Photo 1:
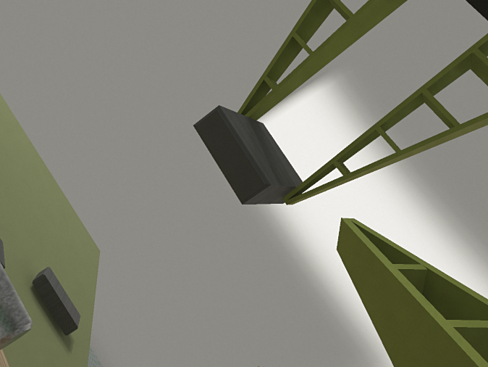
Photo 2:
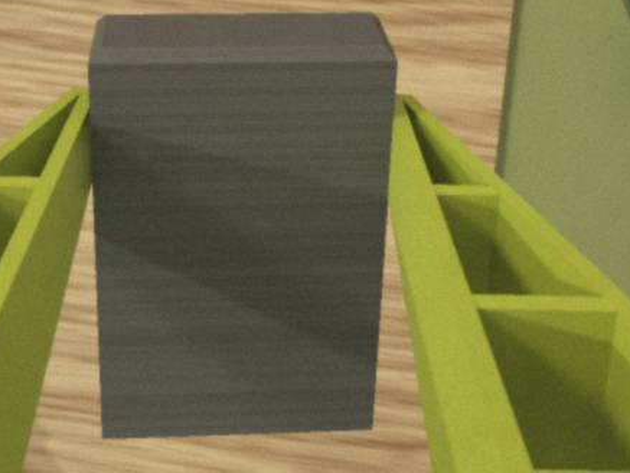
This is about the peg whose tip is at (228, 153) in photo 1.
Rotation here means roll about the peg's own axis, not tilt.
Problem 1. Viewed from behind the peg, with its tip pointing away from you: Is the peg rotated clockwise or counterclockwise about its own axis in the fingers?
counterclockwise
